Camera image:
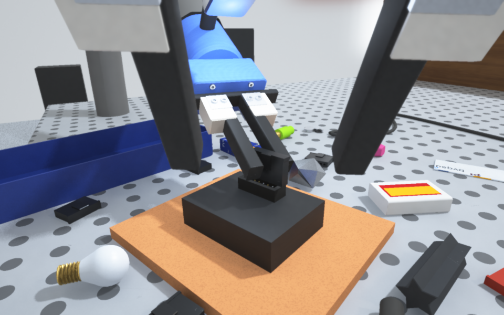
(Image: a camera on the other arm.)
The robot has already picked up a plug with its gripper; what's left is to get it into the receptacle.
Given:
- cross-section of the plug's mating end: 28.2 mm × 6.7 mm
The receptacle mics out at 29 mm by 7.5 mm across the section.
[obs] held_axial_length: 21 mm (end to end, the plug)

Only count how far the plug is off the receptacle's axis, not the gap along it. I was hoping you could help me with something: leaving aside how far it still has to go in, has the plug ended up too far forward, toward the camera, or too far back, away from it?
forward

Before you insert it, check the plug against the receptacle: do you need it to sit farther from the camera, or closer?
Farther

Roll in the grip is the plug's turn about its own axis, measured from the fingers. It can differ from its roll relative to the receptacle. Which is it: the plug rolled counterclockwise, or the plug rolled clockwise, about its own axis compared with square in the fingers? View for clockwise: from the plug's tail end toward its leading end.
counterclockwise

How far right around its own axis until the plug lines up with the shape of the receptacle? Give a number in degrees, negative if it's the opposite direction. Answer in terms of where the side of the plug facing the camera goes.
1

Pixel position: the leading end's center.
(268, 180)

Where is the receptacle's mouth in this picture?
(261, 180)

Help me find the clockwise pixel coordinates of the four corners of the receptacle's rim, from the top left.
(243, 177), (249, 173), (280, 184), (273, 188)

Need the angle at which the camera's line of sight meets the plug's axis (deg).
66

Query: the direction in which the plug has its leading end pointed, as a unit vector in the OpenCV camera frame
[-0.01, 0.94, 0.34]

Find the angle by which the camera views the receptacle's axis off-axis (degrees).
64

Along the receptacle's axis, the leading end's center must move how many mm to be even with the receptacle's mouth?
4.0 mm

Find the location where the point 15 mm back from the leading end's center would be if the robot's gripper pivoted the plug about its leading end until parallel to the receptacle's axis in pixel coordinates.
(268, 160)

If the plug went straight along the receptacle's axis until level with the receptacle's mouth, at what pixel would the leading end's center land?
(268, 185)
